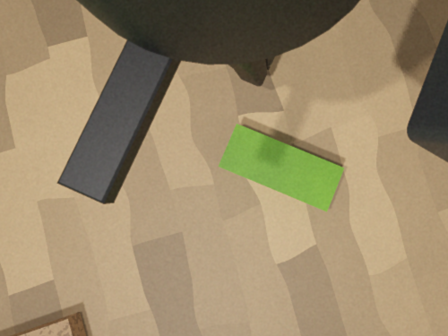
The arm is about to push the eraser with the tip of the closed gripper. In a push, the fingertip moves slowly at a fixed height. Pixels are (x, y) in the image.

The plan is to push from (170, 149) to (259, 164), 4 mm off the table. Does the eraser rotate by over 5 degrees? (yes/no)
no

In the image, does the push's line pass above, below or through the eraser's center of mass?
Through it

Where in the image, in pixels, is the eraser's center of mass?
(281, 167)

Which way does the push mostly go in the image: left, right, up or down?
right
